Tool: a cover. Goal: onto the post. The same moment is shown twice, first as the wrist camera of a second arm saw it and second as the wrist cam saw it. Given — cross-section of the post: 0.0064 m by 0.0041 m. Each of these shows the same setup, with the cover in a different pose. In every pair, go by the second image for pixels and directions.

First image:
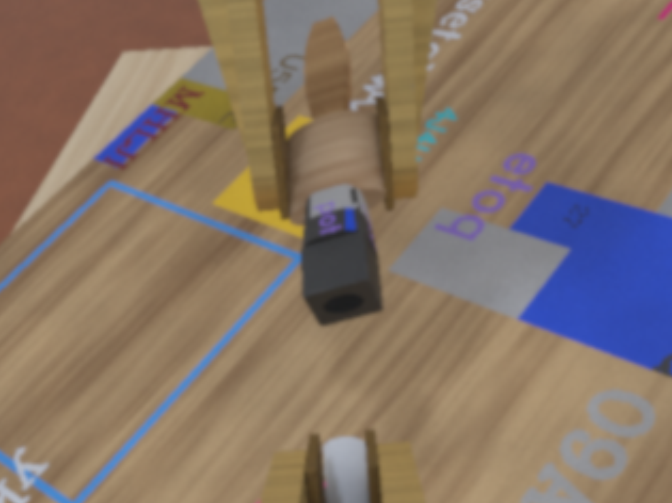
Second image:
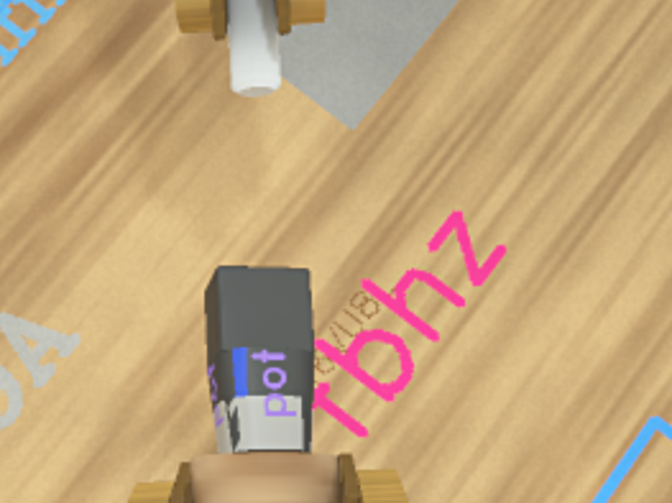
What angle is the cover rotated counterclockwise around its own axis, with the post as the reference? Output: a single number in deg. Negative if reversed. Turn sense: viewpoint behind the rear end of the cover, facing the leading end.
-15.3

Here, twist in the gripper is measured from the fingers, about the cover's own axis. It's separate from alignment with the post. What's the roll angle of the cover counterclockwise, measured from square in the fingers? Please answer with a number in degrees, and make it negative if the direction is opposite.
-15.3
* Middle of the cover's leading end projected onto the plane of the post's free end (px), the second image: (245, 87)
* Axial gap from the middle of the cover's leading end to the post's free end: 26.0 mm

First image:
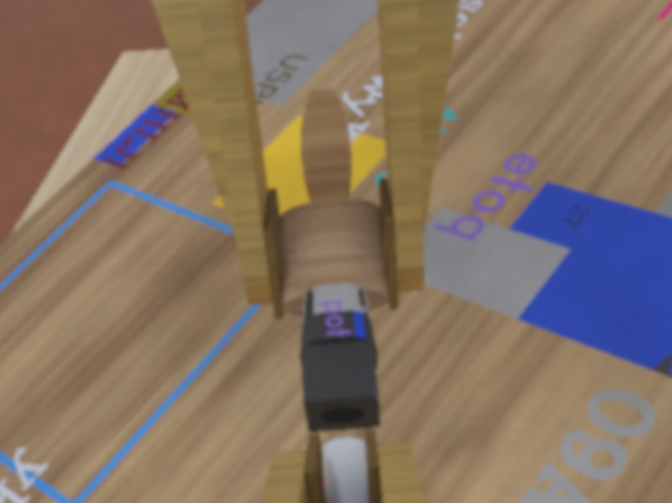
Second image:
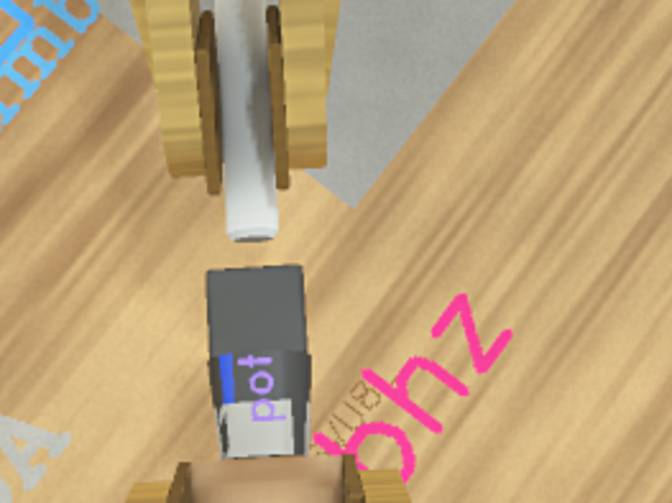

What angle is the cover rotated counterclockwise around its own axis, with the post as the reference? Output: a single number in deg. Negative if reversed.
0.0

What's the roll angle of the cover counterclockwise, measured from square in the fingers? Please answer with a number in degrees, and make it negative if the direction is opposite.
0.0
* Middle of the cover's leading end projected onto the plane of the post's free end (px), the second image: (253, 239)
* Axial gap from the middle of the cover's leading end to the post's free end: 4.7 mm

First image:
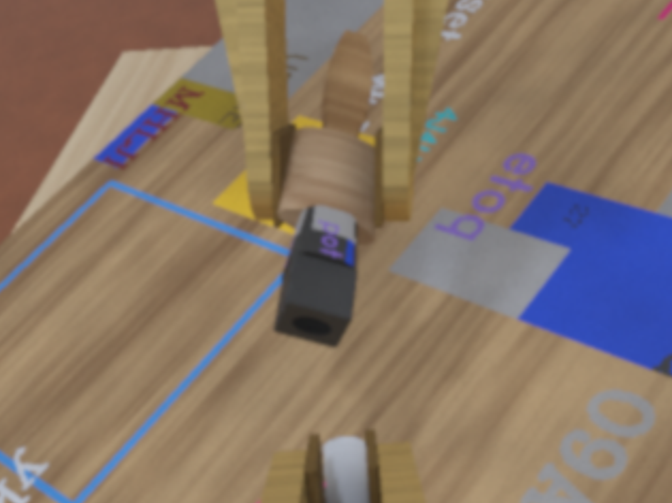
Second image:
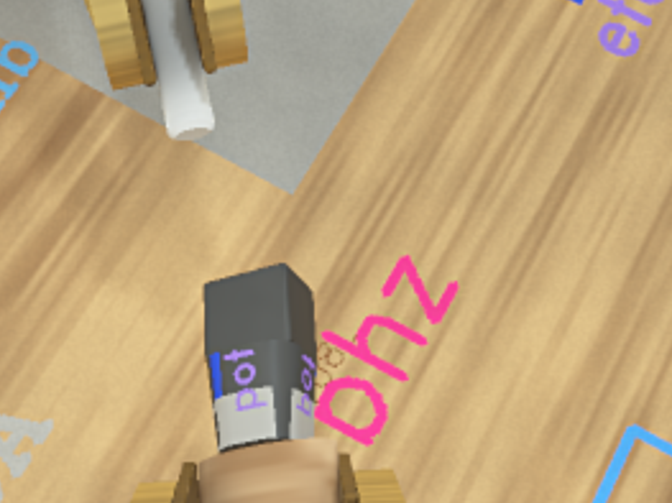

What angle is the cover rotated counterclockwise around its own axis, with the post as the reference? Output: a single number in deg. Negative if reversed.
21.2

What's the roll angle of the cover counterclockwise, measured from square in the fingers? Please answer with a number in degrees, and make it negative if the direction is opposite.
22.1
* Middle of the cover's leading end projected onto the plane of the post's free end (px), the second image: (224, 132)
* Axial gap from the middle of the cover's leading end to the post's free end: 23.7 mm

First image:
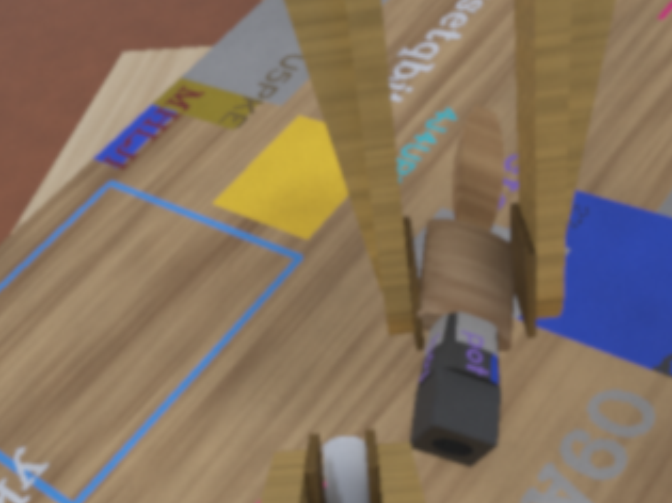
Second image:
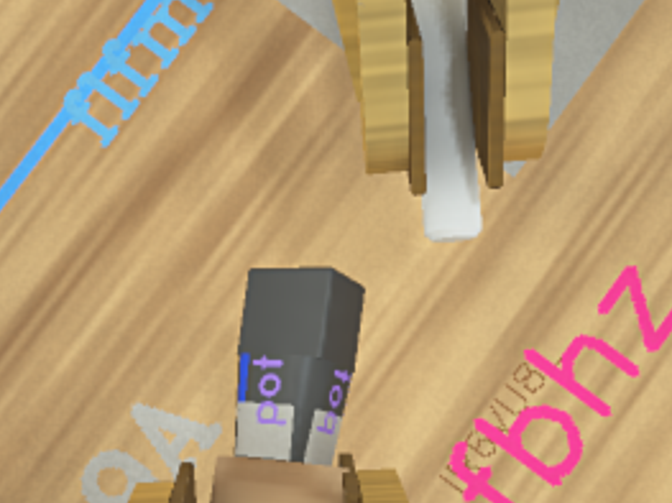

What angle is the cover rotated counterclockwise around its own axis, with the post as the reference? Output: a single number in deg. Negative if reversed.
25.3

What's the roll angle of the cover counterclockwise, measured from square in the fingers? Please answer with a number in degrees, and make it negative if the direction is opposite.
28.2
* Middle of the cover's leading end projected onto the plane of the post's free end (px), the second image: (306, 265)
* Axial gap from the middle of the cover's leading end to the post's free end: 1.5 mm
